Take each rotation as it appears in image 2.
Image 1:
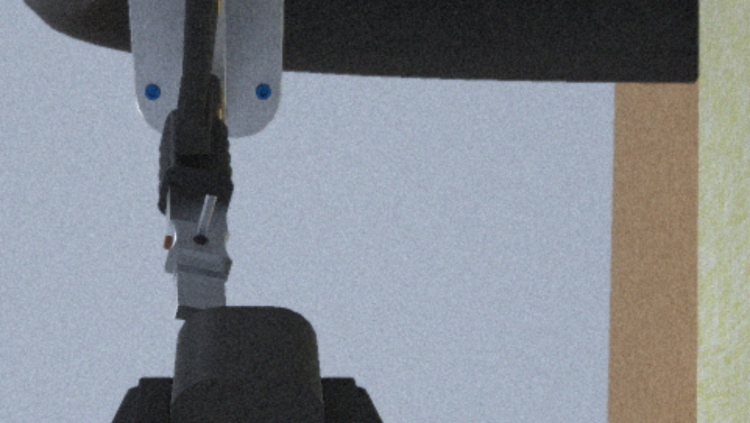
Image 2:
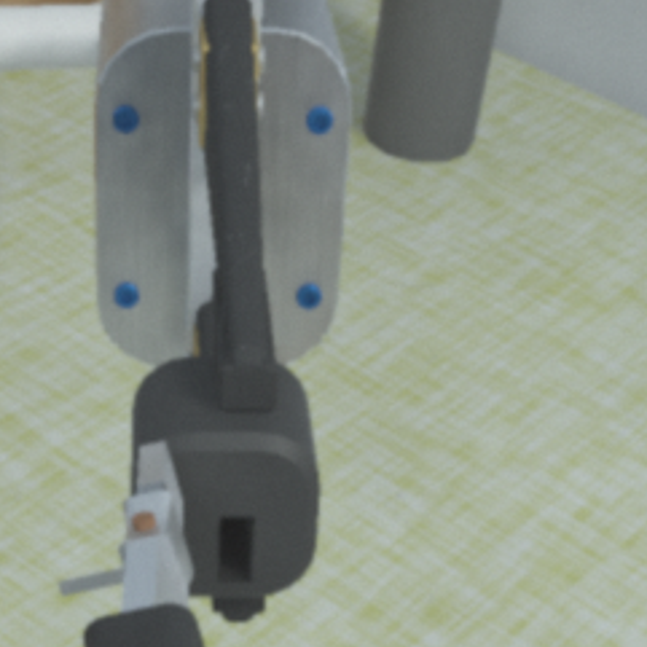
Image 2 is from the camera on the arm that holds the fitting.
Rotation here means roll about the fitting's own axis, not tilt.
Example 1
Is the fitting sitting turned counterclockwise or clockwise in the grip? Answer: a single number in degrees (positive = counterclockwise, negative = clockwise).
14.9

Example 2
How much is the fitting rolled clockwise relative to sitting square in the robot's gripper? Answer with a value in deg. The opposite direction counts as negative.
-14.9
